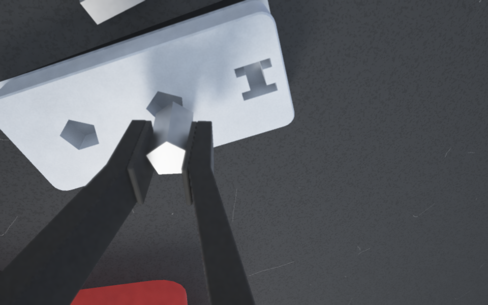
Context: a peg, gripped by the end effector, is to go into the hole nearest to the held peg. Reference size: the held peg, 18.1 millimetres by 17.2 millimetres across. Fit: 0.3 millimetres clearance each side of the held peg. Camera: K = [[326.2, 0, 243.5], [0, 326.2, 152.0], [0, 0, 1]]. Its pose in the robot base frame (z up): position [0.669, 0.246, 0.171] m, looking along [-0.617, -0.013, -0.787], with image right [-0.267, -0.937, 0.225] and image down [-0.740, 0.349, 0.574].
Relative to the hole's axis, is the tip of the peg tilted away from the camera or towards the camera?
towards
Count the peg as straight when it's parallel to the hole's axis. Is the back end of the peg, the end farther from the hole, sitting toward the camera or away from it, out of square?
Away from it
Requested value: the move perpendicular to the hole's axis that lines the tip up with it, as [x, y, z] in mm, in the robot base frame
[4.6, 3.0, -0.3]
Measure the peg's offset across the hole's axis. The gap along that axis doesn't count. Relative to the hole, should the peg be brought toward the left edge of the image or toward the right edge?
It should be brought toward the left edge.
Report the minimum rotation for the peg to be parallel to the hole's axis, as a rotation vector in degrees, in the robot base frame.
[2, 1, 0]
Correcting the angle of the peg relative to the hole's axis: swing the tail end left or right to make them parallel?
right
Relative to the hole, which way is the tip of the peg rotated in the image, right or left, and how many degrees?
Right, 1.6 degrees
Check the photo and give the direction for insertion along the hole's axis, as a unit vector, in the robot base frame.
[0.00, -0.11, -0.99]
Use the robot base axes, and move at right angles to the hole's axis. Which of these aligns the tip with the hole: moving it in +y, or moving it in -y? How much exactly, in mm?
3 mm +y
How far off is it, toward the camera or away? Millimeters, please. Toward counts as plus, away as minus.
-3 mm
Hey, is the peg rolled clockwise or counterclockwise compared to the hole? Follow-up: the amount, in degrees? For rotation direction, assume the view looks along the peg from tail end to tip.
16.3° clockwise
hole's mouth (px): [166, 108]
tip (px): [175, 118]
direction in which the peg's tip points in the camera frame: [-0.08, -0.63, 0.77]
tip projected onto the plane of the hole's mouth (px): [175, 113]
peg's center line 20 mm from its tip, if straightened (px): [173, 142]
